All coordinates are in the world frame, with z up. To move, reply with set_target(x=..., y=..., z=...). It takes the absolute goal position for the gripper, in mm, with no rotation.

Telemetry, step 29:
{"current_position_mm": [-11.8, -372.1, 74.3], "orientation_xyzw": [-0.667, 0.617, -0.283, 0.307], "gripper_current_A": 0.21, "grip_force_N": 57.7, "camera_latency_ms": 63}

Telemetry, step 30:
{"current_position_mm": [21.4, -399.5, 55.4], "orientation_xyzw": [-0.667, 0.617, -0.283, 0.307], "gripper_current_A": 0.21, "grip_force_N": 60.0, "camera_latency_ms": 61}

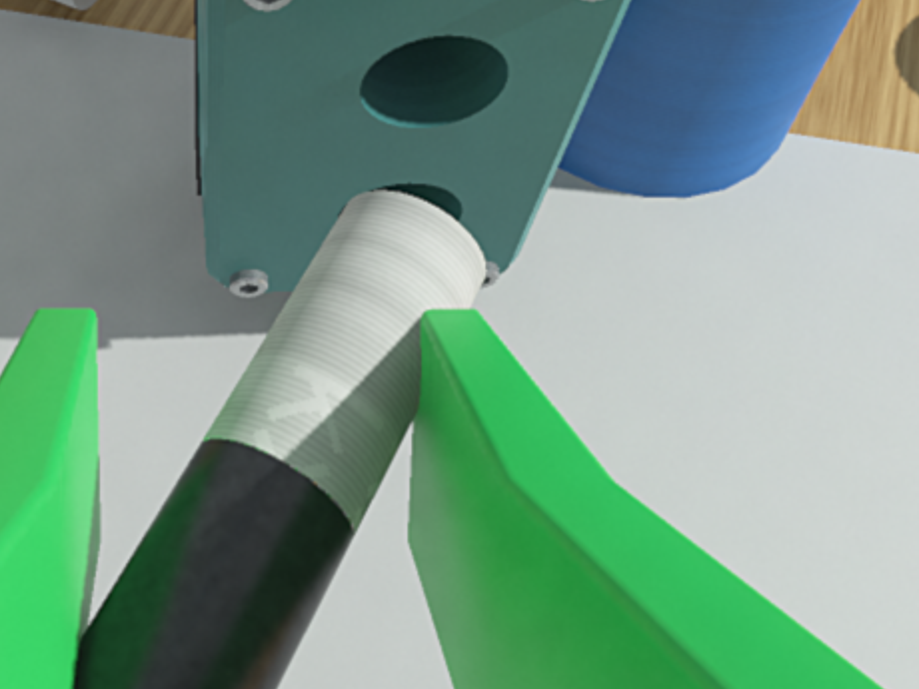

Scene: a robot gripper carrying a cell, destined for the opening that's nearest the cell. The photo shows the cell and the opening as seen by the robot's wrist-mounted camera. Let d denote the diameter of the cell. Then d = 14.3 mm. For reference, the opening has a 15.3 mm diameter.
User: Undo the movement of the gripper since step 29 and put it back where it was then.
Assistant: set_target(x=-11.8, y=-372.1, z=74.3)
